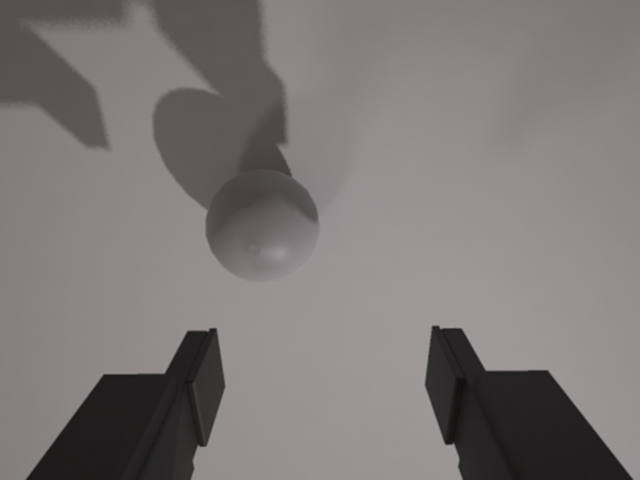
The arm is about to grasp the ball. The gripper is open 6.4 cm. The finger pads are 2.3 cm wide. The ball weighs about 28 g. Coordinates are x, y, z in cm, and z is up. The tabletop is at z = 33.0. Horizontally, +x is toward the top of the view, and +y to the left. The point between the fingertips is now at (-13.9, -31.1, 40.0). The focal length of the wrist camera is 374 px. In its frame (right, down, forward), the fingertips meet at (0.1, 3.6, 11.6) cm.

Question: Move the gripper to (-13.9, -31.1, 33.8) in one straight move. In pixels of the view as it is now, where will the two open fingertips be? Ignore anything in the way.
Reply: (254, 267) and (392, 265)

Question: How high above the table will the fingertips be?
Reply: 0.8 cm

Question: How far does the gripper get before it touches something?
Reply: About 3.4 cm
